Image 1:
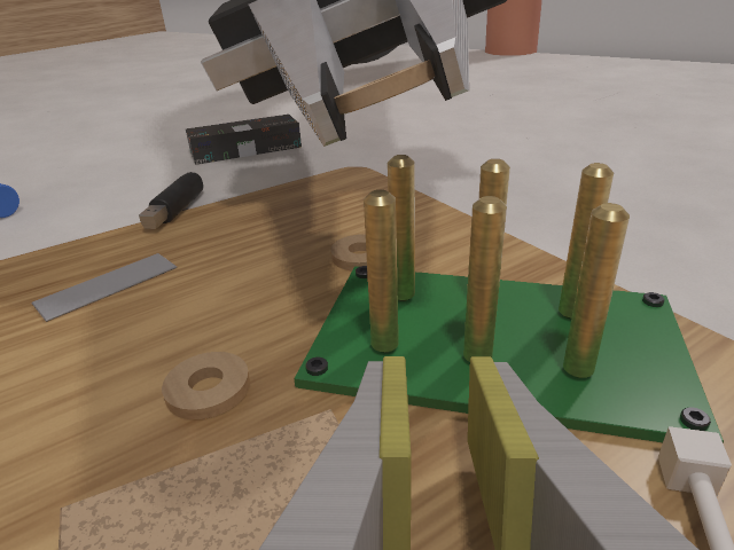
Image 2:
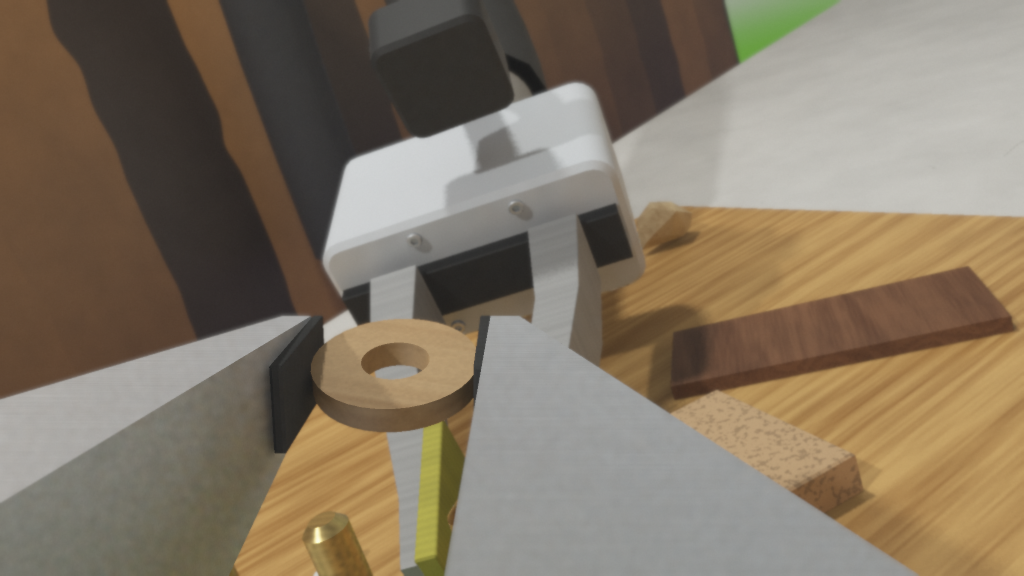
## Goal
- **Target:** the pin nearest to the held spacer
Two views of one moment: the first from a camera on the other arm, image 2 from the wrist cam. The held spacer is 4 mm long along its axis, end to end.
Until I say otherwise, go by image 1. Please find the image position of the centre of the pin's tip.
[379, 193]
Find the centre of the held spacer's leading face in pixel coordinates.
[387, 96]
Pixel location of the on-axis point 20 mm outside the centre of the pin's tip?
[376, 118]
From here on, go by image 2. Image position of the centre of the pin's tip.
[468, 501]
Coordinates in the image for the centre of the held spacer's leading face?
[397, 383]
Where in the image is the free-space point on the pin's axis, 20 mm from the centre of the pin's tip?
[427, 395]
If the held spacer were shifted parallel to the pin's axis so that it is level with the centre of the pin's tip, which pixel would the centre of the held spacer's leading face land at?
[449, 516]
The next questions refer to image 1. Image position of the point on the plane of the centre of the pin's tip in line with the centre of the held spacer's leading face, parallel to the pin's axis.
[389, 188]
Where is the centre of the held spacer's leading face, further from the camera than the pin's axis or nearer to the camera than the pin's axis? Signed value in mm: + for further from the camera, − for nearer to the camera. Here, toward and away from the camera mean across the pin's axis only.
3
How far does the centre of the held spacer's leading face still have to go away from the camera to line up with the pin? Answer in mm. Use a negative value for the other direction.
-3
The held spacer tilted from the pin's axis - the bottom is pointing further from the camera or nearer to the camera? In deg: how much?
Nearer, 10°
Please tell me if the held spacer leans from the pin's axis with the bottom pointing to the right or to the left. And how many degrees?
Right, 18°
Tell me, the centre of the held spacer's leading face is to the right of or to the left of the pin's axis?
Right
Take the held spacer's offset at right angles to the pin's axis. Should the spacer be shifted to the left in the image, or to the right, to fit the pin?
It should be shifted to the left.
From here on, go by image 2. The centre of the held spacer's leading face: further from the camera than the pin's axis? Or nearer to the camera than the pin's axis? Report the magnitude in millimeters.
Nearer, 2 mm
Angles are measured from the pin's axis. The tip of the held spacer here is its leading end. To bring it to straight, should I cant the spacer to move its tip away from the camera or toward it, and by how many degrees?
Tip toward the camera, 15°
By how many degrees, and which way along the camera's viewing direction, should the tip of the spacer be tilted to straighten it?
15° toward the camera
